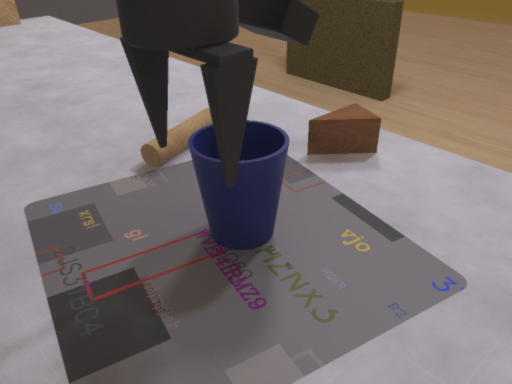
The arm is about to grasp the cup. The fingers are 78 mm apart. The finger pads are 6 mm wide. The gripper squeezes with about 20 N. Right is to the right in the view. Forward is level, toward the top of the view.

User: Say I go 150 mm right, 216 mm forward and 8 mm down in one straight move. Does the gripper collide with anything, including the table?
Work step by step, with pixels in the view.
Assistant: Path of the gripper's tip: [194, 165] to [352, 78]
Height above the table: 100 mm to 92 mm
Nothing is in the way.
Answer: No.
